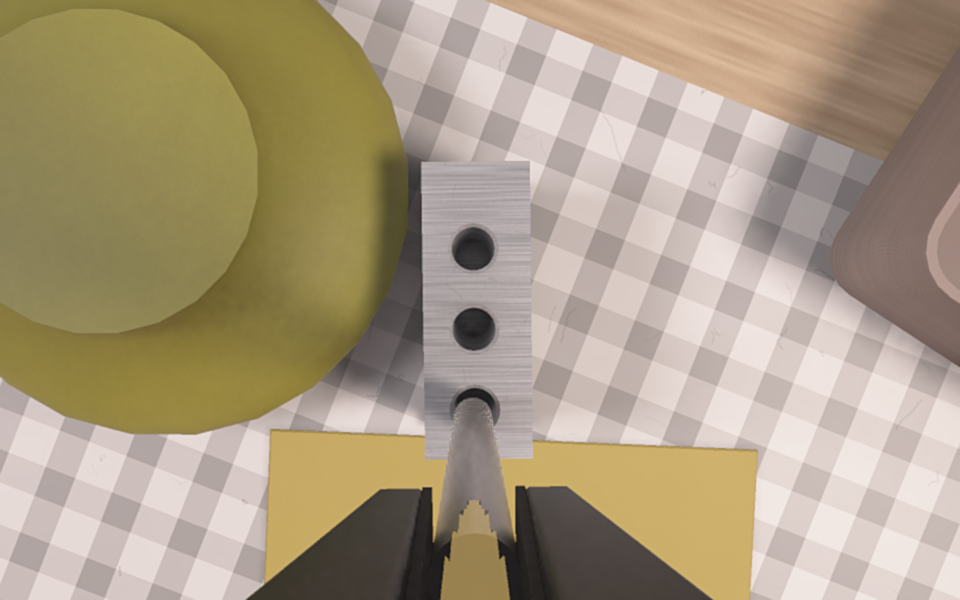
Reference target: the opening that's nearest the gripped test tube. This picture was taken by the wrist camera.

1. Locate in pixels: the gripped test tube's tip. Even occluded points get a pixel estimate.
(472, 416)
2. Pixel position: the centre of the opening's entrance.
(474, 409)
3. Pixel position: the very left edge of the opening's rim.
(453, 409)
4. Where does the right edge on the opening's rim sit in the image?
(496, 409)
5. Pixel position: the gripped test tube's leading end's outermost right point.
(489, 416)
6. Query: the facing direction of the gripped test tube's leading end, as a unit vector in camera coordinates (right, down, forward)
[-0.01, 0.01, 1.00]
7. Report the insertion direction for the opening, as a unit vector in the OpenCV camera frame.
[-0.01, -0.02, 1.00]
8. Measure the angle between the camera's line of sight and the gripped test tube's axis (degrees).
8 degrees
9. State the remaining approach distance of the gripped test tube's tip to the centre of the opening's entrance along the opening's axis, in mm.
Unclear when looking along the axis: roughly 0 to 19 mm. A look from the side would help.
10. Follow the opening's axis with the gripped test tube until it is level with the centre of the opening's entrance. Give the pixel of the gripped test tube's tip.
(472, 412)
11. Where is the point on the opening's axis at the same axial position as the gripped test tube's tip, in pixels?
(475, 413)
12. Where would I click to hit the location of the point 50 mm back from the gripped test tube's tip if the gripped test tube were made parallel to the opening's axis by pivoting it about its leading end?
(473, 472)
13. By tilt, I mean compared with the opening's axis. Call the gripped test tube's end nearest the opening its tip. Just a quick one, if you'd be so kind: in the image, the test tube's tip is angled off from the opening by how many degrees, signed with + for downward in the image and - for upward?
+2°
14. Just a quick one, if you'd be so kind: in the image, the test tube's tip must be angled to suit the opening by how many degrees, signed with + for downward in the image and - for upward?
-2°
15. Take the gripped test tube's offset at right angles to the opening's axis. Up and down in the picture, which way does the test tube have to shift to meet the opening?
Up
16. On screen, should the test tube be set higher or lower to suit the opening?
higher
